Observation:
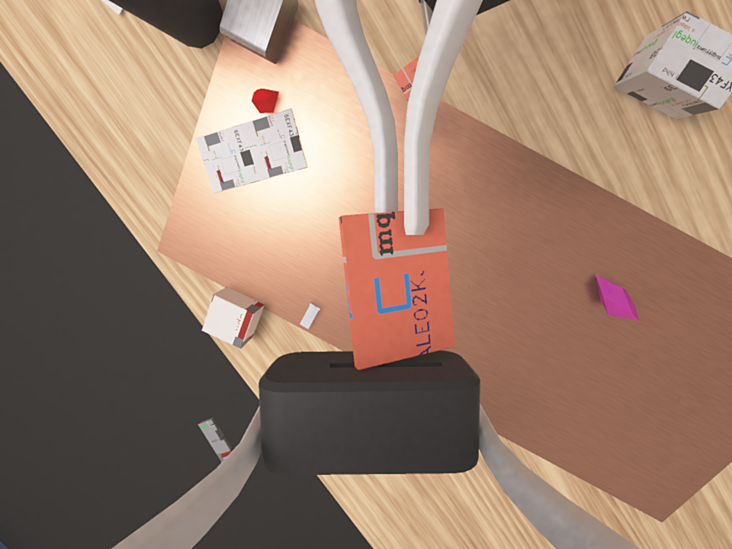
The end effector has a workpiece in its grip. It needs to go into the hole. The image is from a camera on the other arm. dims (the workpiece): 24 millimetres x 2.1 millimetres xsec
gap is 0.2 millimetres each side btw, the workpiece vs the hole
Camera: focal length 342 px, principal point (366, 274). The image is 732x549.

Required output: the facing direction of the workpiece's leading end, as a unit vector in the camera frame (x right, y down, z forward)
[0.10, 0.99, 0.09]
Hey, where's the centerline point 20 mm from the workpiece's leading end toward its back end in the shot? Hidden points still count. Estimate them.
(398, 267)
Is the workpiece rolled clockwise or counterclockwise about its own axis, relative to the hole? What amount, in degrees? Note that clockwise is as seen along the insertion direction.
Counterclockwise, 22 deg
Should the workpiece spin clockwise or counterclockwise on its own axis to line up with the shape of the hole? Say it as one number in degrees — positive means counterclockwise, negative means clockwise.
-22
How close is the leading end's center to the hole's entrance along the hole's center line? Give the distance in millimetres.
1.1 mm
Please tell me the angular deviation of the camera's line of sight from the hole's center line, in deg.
69 deg
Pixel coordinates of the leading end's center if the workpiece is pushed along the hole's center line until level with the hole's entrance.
(407, 361)
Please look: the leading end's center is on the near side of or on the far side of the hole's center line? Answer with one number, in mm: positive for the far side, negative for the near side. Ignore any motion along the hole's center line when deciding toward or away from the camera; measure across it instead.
2.2
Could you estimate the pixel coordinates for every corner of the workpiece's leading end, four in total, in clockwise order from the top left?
(355, 367), (449, 344), (454, 346), (358, 370)
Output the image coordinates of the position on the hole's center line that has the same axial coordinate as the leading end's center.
(385, 359)
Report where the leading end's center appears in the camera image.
(407, 356)
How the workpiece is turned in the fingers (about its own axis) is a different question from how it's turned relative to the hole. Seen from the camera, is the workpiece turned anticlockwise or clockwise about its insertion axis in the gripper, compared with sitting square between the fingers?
Clockwise
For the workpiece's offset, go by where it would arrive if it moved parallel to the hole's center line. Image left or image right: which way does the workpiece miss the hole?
Image right
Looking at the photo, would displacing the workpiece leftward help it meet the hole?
Yes
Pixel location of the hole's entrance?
(385, 364)
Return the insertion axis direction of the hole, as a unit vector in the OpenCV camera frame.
[0.01, 0.99, 0.11]
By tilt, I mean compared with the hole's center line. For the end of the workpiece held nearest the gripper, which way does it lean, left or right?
left
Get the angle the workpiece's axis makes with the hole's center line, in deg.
5 deg
